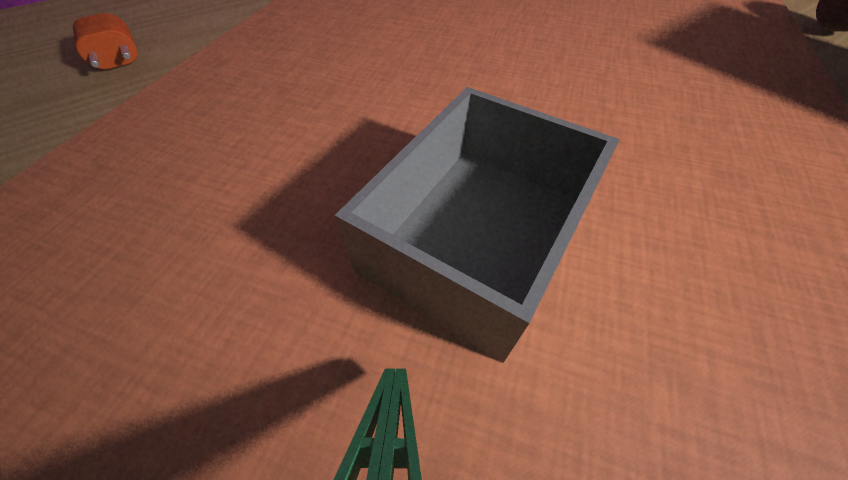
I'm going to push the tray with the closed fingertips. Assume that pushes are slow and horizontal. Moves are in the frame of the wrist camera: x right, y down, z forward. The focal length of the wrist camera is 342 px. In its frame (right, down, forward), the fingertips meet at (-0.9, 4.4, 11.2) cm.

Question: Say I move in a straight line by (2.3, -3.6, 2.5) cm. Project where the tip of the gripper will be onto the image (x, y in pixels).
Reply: (457, 260)

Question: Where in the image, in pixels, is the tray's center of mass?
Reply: (481, 214)

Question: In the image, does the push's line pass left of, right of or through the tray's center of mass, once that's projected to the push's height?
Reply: Through it

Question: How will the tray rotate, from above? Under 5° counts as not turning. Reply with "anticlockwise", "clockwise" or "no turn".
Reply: no turn
